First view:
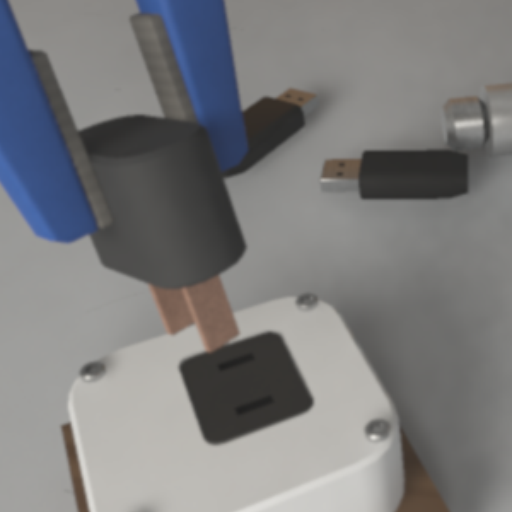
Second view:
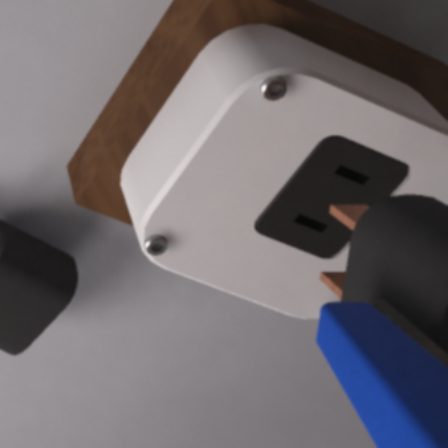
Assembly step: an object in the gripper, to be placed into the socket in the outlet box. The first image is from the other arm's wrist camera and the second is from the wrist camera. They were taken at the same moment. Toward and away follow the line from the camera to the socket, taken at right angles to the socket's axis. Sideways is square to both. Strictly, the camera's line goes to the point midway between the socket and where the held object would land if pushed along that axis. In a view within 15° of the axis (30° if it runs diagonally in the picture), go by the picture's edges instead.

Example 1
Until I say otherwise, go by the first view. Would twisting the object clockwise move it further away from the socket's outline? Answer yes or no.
No

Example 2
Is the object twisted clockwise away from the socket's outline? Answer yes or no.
No

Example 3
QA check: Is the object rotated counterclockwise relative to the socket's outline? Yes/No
Yes

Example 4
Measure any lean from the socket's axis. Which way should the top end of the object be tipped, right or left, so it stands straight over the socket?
It should be tipped right.

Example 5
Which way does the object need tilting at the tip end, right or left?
Left

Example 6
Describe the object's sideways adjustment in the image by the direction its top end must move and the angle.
Right, 6°

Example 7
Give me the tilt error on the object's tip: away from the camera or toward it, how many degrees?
Toward the camera, 15°

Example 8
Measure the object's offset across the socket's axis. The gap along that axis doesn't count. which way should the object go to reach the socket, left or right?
right

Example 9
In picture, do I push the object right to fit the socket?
Yes

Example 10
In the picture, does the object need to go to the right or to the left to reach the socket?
It needs to go to the right.

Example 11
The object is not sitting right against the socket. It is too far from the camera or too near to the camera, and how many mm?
Too near to the camera, by 0.6 mm.

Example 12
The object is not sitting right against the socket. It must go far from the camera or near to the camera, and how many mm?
Far from the camera, by 0.6 mm.
